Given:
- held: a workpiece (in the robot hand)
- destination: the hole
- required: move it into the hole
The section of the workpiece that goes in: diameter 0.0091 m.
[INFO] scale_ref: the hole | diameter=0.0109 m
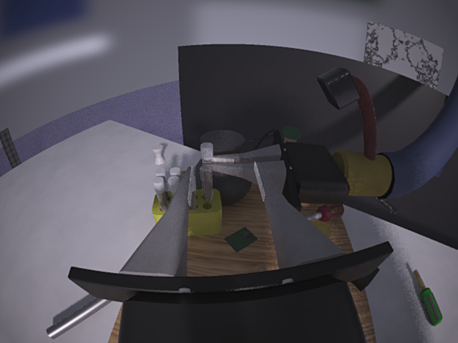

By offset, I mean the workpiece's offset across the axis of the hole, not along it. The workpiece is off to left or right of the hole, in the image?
Right
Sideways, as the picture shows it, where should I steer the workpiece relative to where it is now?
Further left
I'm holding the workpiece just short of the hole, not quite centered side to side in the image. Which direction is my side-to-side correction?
Leftward.
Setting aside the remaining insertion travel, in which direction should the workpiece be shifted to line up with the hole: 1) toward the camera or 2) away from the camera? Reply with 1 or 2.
1
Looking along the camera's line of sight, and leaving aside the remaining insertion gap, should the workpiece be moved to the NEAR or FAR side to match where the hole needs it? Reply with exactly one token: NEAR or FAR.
NEAR
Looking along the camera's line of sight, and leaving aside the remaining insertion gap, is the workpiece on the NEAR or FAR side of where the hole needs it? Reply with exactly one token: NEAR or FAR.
FAR
